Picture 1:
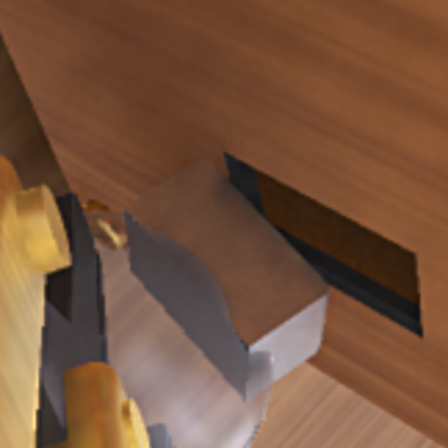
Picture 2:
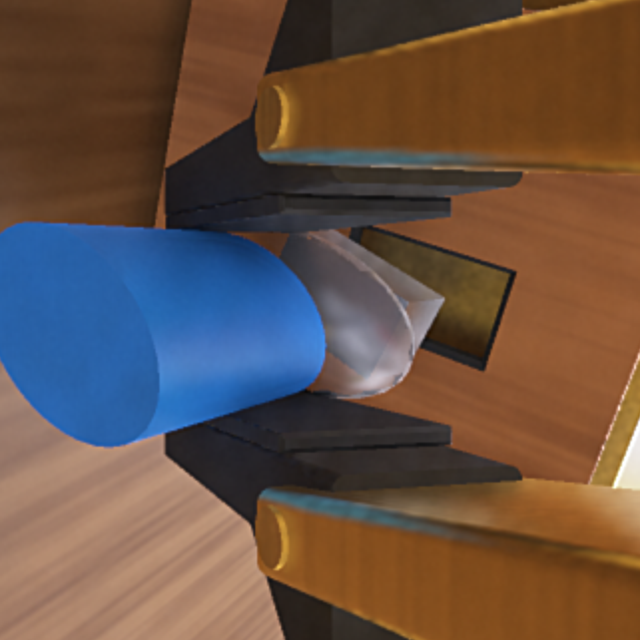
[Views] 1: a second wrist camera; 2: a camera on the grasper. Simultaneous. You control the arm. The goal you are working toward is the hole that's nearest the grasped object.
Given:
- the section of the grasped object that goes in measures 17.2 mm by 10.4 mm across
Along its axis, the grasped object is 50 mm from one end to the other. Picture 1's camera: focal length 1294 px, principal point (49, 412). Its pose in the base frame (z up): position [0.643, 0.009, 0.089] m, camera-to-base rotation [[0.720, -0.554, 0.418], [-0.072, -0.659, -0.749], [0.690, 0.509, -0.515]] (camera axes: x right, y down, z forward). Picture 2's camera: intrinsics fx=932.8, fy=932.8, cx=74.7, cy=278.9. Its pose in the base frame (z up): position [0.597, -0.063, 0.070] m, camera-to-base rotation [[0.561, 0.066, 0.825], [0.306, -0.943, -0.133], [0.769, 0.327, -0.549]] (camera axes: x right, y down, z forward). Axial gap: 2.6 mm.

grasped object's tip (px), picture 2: (370, 297)
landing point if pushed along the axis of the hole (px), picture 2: (378, 292)
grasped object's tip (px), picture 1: (265, 252)
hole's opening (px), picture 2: (417, 294)
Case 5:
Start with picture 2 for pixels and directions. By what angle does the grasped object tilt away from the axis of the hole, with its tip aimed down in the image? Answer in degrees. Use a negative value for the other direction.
+8
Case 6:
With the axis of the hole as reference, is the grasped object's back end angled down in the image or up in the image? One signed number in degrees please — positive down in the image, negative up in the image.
-8
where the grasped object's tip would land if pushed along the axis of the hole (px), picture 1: (283, 231)
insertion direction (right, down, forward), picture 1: [0.66, -0.73, 0.17]
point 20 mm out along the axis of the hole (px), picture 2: (350, 338)
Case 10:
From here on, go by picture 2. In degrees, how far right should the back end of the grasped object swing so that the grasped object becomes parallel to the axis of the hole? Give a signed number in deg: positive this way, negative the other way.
+10
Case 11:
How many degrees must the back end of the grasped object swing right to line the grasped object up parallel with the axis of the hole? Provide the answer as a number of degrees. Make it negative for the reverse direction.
+10
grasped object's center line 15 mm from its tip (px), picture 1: (128, 344)
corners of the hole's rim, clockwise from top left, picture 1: (231, 160), (408, 255), (415, 329), (251, 236)
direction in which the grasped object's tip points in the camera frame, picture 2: [0.75, -0.04, 0.66]
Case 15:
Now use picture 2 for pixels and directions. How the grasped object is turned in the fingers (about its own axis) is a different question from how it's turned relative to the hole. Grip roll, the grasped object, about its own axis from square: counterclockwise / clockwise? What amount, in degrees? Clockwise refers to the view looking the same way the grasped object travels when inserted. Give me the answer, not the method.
clockwise, 30°
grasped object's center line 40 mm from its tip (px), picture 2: (141, 321)
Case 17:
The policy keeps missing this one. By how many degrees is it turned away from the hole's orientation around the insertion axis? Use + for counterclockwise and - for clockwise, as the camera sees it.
-10°
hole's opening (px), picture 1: (323, 245)
